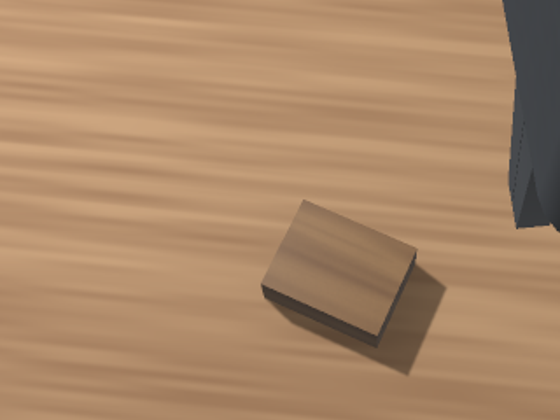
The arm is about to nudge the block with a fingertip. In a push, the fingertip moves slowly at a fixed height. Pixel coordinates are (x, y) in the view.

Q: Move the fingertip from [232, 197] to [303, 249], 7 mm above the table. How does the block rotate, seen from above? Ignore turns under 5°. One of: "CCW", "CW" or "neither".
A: neither

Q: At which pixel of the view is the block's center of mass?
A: [339, 273]
